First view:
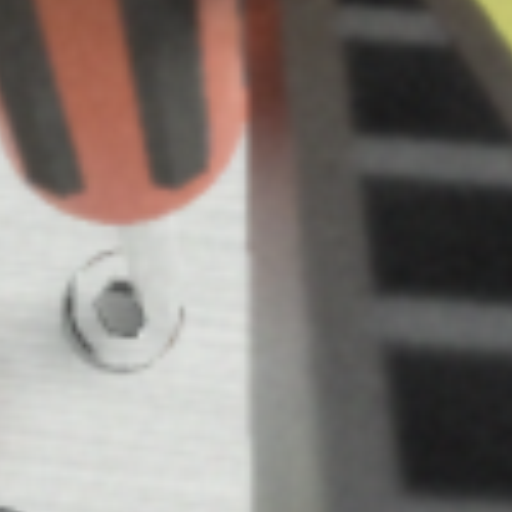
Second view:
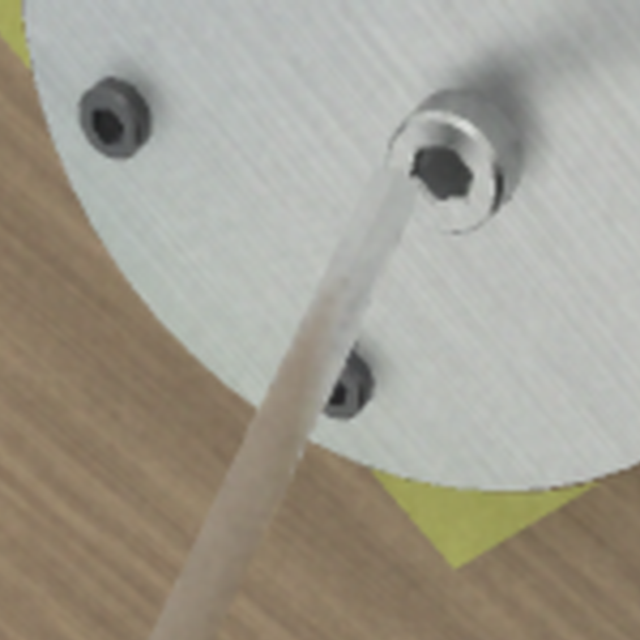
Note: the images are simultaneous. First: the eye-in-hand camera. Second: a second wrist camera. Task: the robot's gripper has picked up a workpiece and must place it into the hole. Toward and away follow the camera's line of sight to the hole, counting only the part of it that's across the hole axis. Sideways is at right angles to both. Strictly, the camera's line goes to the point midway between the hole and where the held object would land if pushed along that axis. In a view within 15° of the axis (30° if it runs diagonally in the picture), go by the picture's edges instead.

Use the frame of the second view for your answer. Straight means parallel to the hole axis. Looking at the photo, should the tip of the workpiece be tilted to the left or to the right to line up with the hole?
To the right.
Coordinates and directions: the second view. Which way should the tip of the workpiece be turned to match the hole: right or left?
Right
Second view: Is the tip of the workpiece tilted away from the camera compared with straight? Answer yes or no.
no
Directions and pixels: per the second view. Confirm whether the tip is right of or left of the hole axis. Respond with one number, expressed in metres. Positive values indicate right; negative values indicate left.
-0.0018
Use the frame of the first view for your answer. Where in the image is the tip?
(160, 298)
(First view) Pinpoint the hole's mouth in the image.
(126, 306)
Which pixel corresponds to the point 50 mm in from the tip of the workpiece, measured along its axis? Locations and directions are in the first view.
(119, 99)
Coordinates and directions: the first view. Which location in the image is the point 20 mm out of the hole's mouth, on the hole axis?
(184, 255)
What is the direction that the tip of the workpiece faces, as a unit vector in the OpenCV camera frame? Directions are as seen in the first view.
[0.06, 0.37, 0.93]
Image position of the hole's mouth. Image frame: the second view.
(441, 176)
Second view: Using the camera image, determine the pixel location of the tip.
(395, 185)
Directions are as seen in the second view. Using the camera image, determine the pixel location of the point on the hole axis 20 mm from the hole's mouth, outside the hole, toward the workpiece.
(284, 345)
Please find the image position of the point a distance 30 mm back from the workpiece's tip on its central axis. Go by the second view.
(230, 538)
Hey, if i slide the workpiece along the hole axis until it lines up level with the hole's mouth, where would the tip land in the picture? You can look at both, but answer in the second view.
(421, 157)
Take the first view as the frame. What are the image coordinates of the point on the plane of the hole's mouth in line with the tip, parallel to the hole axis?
(150, 306)
